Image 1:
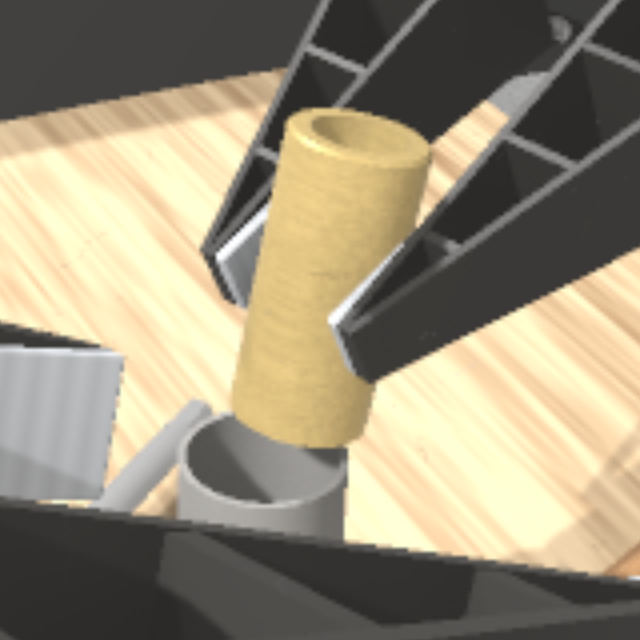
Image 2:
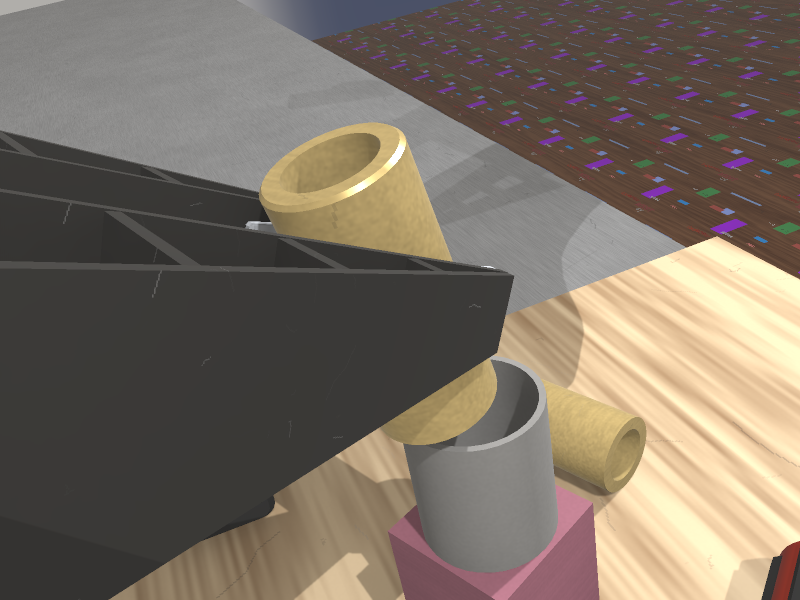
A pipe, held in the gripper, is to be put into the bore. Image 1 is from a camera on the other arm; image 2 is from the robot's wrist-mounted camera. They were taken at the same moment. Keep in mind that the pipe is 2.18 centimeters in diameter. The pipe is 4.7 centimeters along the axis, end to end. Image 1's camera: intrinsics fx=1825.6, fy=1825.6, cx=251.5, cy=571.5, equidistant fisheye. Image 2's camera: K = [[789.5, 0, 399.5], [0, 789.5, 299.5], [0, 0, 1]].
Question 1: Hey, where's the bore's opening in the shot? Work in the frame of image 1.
(263, 455)
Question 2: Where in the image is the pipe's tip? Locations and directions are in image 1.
(297, 411)
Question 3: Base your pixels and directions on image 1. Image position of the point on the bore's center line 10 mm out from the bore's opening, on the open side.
(265, 403)
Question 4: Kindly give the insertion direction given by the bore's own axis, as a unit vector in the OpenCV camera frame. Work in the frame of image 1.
[-0.03, 0.77, 0.64]
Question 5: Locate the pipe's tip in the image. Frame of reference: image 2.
(435, 395)
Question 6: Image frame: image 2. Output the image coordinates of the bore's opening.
(470, 399)
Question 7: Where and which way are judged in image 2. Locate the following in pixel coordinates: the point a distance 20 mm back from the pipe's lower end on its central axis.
(395, 307)
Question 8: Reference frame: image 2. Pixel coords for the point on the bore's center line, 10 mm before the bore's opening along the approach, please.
(462, 354)
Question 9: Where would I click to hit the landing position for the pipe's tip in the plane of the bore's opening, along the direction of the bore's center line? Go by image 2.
(439, 419)
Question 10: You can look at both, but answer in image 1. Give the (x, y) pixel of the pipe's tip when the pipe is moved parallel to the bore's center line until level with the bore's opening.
(296, 439)
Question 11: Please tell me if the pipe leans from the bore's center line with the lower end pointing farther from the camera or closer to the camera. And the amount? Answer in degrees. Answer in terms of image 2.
5° farther
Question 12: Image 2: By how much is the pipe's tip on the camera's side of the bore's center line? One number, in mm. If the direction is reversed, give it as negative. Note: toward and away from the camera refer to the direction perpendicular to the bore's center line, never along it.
4
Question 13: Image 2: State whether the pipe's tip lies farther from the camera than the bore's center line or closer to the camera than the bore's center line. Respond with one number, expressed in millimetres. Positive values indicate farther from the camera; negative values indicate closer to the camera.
-4
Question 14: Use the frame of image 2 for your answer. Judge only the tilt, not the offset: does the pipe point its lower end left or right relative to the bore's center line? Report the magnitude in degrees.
10° right
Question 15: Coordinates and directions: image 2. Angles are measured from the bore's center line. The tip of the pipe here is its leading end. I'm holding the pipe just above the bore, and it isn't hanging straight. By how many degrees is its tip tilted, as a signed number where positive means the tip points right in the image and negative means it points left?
10°
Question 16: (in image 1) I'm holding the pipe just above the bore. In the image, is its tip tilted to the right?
No
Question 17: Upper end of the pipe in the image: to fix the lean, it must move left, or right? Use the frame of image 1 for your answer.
left
